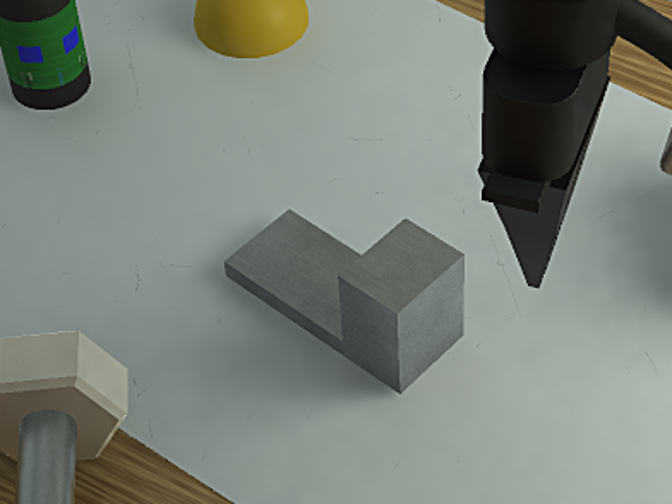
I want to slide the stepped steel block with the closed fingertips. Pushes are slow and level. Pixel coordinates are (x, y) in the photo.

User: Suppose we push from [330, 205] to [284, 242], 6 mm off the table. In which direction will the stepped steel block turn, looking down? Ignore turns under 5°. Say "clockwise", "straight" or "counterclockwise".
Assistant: counterclockwise
